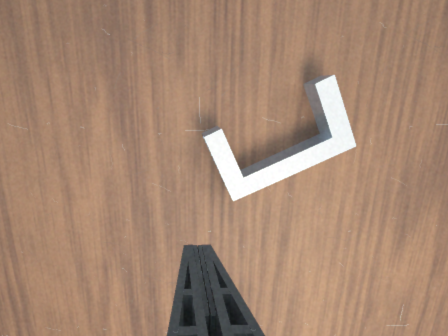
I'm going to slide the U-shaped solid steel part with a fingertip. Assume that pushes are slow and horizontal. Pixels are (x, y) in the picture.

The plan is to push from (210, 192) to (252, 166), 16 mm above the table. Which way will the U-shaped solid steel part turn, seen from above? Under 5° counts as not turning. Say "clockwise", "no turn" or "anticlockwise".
no turn
